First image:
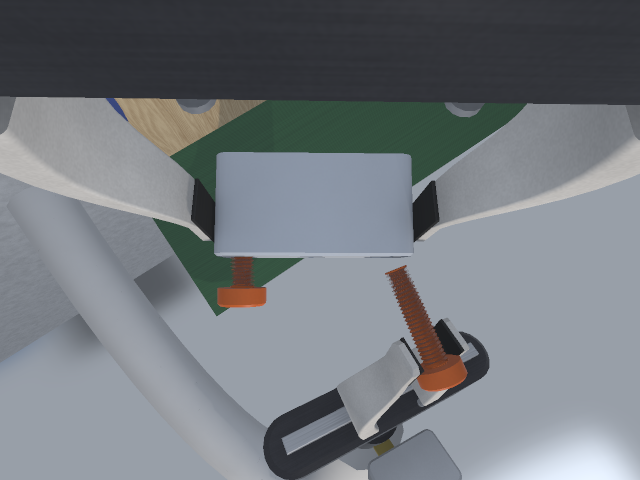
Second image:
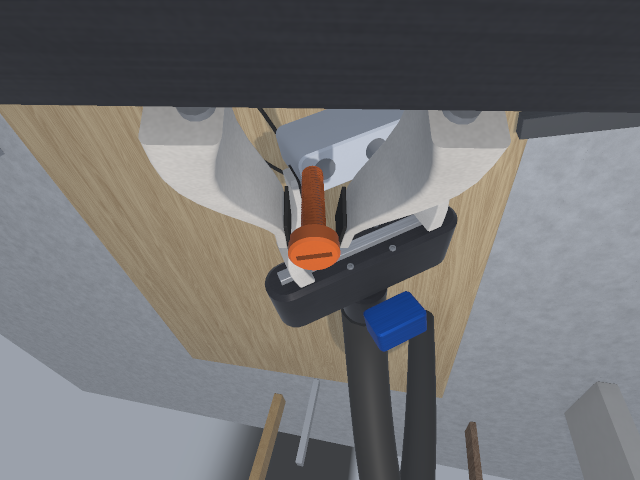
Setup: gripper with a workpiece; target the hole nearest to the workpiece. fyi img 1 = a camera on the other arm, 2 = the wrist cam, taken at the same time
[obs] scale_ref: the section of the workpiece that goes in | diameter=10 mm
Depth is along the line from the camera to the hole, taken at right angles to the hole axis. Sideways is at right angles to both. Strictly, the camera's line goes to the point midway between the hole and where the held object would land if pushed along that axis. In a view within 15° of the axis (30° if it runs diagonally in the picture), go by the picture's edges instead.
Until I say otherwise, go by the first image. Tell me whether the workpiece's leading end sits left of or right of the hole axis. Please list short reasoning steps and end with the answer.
Leading end at (395, 269), hole at (378, 257)
Gap along the axis ≈ 4.8 mm
Pushed straight in, it lands at (395, 257)
Its miss has a component of 16.4 px right
Scale that way ≈ 2.48 px/mm
Offset = 16.4 / 2.48 = 6.6 mm
Final answer: Right

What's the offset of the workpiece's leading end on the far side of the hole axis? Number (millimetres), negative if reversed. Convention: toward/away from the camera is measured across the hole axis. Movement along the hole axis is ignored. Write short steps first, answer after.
The first image: leading end at (395, 269), hole at (378, 257)
The second image: leading end at (312, 174), hole at (324, 169)
Let g be the gap along the axis, d the offset away from the first image's camera, and s the offset to the right in the first image
s ≈ 6.6 mm
In the first image it looks 5.0 mm out along the axis: 1.0 g + 0.04 d = 5.0
In the second image it looks -2.1 mm out along the axis: 0.58 g - 0.8 d - 0.15 s = -2.1
Solving: g = 4.8 mm, d = 4.9 mm
Final answer: 4.9

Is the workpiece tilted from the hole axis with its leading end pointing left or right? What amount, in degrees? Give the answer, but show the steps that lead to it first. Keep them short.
Leading end at (395, 269)
30 mm back along its center line: (425, 338)
If it were straight, that would be at (397, 342)
The difference has a component of 28.7 px right
At about 2.57 px/mm, that's 28.7 / 2.57 = 11.2 mm
Its rear end leans asin(11.2 / 30) = 22° that way, so its leading end points left
Final answer: Left, 22°
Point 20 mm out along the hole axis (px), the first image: (379, 306)
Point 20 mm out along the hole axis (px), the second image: (342, 190)
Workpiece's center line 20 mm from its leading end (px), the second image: (313, 204)
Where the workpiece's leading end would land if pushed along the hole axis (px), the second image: (308, 169)

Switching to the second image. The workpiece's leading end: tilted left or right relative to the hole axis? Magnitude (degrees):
Right, 22°

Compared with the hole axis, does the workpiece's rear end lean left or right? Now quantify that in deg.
Left, 22°
